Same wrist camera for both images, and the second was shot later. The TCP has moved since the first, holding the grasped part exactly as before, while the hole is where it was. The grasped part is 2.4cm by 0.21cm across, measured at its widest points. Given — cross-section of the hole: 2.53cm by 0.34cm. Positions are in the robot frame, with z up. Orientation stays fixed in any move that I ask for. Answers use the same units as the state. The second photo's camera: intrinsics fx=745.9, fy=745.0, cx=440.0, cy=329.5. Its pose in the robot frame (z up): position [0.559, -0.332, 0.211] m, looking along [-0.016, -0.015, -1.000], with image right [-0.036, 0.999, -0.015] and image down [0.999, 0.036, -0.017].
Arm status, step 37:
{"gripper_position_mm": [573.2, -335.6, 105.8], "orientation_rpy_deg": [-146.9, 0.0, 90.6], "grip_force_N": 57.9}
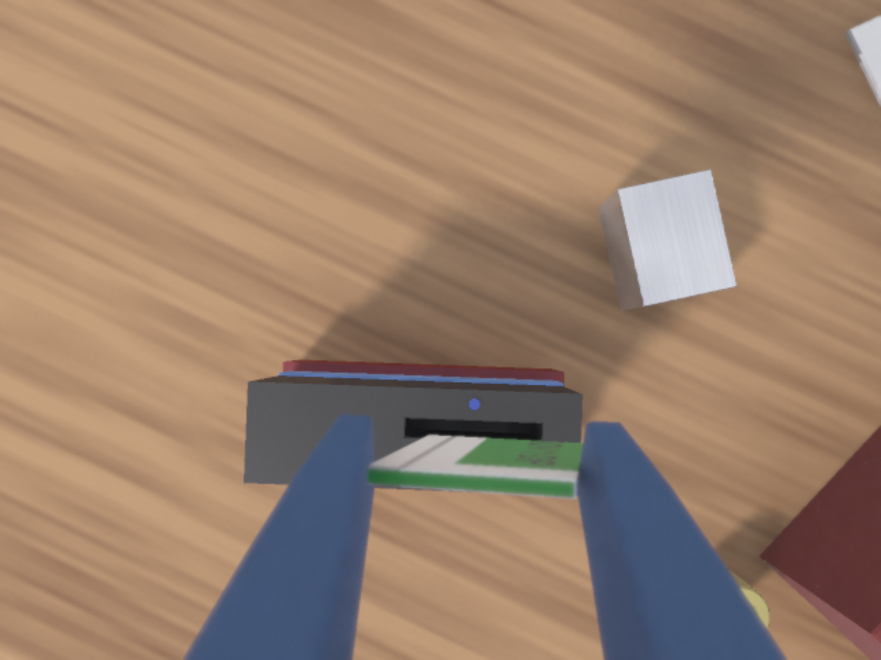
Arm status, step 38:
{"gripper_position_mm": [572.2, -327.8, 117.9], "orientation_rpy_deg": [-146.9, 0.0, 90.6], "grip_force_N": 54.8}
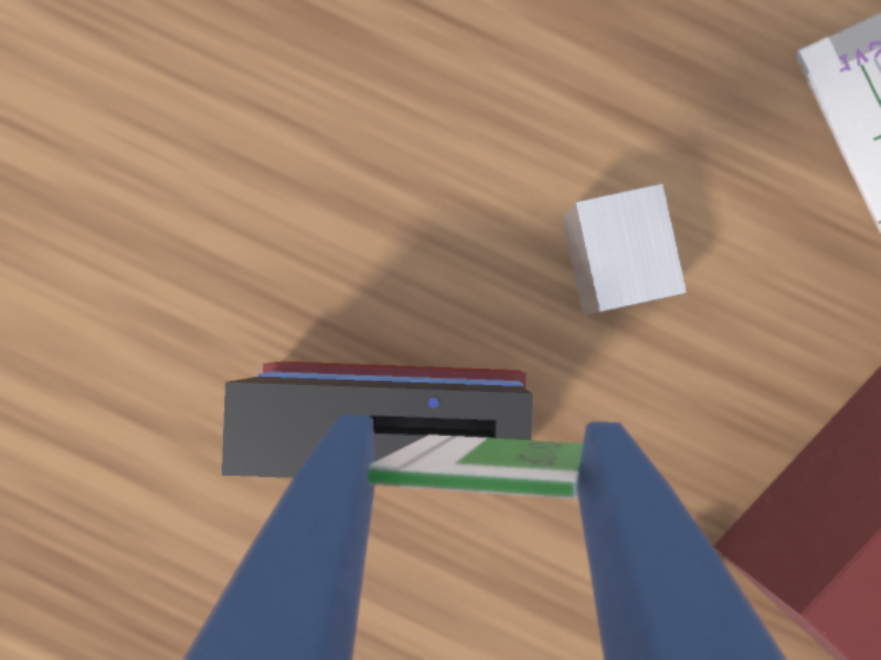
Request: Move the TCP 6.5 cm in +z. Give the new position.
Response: [572.2, -327.8, 182.9]

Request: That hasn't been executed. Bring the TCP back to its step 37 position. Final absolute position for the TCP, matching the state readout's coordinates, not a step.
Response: [573.2, -335.6, 105.8]
